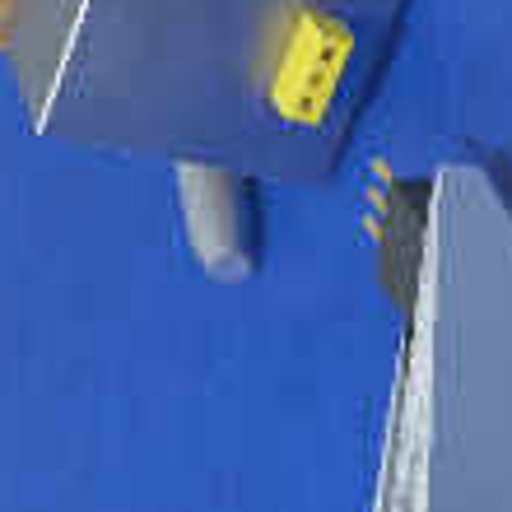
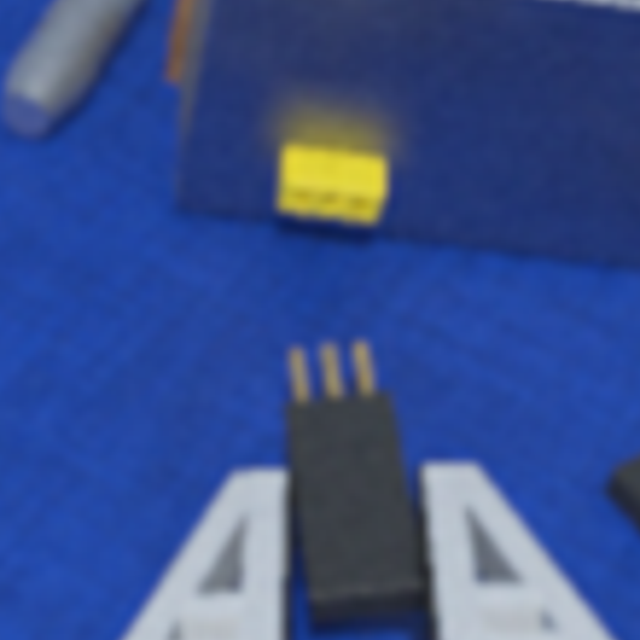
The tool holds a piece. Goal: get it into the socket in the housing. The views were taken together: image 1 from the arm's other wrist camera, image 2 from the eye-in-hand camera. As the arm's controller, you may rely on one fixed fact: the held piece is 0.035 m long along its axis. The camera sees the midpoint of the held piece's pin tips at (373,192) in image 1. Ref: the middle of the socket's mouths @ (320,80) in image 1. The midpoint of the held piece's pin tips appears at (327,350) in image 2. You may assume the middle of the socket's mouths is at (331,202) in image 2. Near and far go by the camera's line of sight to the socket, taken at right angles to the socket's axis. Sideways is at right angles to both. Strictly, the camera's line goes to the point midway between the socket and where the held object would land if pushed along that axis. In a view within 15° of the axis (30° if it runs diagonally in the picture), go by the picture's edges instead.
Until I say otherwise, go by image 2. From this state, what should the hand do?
Swing the piece's back end 6° left, pivoting on its tip. Roll it 13° clockwise, as seen from its back end. Shift the piece 1 mm right and 1 mm to the far side. Then push it straight in.
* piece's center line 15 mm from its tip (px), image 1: (420,252)
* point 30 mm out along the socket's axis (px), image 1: (400,209)
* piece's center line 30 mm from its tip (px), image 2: (363,567)
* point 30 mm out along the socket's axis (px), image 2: (335,392)
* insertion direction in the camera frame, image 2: [0.02, -0.76, 0.65]
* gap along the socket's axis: 25 mm
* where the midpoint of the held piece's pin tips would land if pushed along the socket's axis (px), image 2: (324,194)
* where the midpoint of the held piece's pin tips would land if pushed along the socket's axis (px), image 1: (308,85)
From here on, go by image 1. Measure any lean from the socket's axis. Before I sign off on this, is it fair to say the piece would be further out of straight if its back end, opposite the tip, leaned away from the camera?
No
